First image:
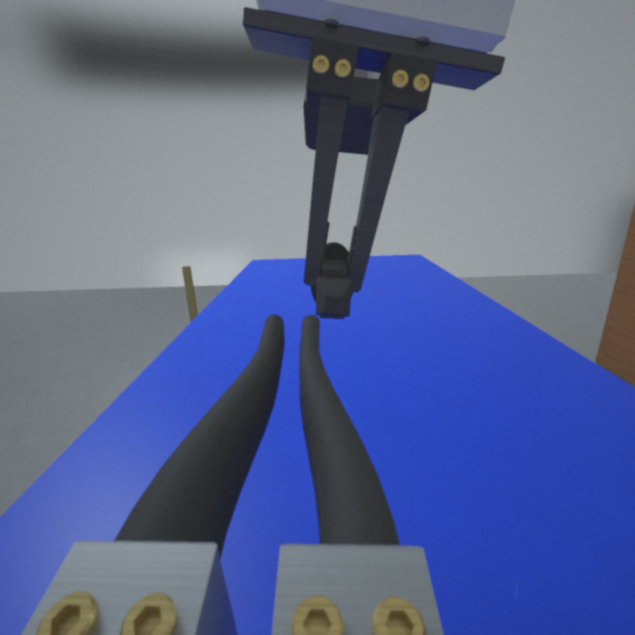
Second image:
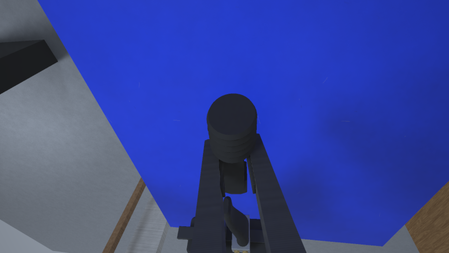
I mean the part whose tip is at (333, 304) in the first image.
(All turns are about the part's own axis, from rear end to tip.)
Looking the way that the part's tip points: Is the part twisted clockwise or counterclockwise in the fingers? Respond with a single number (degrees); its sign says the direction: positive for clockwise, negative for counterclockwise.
6.5

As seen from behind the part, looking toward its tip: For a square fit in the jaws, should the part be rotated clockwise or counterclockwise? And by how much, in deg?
6.5° counterclockwise

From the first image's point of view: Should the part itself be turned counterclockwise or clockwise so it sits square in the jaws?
clockwise
